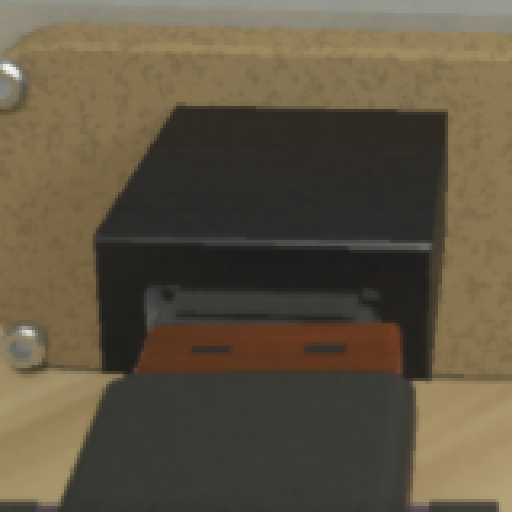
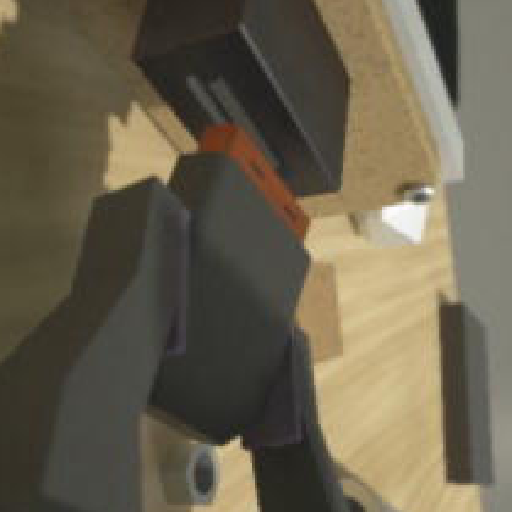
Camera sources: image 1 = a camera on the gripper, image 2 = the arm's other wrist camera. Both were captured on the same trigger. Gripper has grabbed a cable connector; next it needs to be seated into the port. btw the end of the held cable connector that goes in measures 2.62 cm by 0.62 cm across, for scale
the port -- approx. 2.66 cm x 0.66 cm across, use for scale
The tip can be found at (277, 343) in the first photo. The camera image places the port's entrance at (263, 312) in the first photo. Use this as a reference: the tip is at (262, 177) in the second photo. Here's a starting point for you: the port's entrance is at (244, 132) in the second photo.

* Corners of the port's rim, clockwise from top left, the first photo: (144, 284), (380, 289), (380, 340), (147, 335)
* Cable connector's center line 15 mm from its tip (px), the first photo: (240, 504)
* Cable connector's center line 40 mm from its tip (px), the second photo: (177, 421)
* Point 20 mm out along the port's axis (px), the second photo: (225, 239)
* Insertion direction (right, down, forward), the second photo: [0.15, -0.89, 0.44]
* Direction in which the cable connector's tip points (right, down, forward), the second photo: [0.31, -0.89, 0.33]
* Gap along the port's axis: 6.8 mm
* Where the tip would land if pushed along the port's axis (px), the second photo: (267, 142)
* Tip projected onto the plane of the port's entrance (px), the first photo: (292, 294)
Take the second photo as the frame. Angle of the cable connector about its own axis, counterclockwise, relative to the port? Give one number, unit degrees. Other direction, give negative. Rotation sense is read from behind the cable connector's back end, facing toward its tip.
1.4
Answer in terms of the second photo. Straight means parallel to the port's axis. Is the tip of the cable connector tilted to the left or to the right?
The tip is tilted to the right.
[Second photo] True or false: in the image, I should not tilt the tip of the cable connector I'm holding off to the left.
False
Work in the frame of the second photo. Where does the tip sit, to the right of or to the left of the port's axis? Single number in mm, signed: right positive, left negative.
3.9
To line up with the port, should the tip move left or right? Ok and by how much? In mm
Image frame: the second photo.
Left, 3.9 mm
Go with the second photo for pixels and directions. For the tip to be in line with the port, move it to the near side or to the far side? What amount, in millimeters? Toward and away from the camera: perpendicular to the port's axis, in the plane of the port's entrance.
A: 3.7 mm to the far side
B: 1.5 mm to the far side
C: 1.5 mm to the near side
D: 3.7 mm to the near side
C
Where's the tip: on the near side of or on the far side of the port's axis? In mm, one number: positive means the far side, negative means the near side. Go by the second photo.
1.5
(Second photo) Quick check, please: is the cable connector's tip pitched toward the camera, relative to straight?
Yes
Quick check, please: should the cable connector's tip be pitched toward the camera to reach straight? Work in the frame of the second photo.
No
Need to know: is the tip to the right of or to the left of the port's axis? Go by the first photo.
Right
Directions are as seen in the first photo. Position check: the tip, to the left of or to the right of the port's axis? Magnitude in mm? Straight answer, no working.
Right, 2.5 mm
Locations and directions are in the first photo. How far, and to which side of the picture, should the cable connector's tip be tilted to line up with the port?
3.9° to the right
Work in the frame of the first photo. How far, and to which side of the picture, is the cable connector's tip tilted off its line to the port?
3.9° to the left
